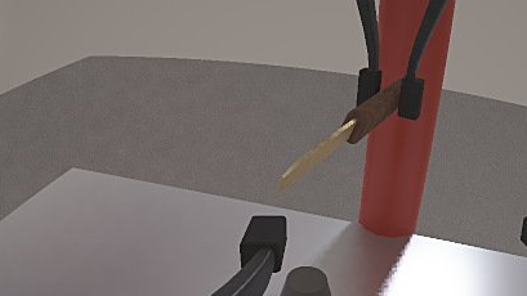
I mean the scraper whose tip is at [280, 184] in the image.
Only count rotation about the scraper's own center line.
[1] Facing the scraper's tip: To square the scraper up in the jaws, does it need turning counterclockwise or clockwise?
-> Counterclockwise
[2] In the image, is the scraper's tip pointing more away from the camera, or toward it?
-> Toward
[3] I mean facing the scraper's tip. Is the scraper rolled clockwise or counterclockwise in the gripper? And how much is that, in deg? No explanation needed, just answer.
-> Clockwise, 21 degrees
